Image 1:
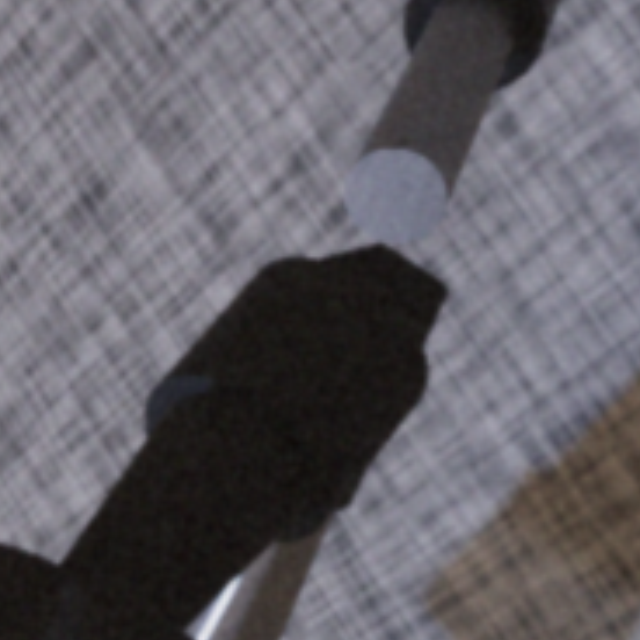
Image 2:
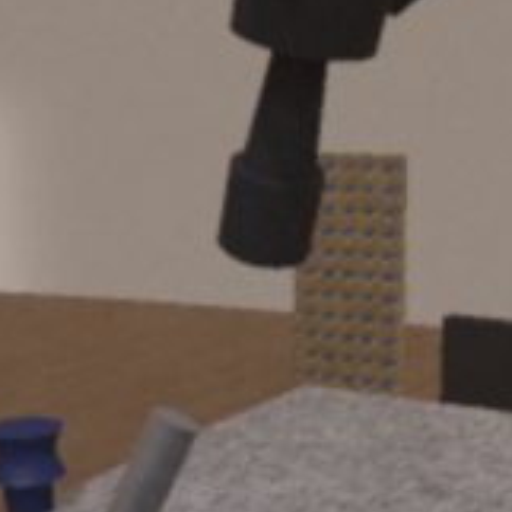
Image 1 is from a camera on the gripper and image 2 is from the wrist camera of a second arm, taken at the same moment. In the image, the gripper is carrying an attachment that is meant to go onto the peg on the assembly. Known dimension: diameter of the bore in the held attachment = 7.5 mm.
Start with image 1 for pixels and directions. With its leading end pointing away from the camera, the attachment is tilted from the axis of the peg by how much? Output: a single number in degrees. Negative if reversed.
-23.8

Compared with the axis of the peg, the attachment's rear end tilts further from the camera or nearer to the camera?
Further

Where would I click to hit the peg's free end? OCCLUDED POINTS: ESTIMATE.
[395, 196]

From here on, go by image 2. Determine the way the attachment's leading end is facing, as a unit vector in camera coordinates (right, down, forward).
[-0.17, 0.73, 0.66]

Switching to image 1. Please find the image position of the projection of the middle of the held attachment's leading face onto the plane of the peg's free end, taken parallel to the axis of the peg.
[407, 184]

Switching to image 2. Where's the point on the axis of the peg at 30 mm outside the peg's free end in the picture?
[273, 215]

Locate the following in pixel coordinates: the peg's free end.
[176, 419]

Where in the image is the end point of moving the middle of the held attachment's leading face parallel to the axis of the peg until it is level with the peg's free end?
[180, 418]

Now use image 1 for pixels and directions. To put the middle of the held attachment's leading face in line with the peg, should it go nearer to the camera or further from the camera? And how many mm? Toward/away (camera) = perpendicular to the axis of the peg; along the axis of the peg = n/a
1.2 mm further

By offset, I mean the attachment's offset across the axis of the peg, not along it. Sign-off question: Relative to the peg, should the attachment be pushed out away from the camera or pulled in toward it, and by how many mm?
Out away from the camera, 1.2 mm

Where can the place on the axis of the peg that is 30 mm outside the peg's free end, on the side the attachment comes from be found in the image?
[308, 381]

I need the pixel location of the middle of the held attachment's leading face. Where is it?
[337, 336]

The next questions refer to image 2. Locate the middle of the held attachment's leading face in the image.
[262, 247]

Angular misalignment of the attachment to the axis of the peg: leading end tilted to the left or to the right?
Right

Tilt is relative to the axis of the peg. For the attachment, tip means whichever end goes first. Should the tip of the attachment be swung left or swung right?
It should be swung left.

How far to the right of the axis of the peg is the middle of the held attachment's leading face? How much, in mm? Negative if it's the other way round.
0.5

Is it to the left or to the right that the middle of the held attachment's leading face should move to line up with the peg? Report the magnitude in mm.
0.5 mm left
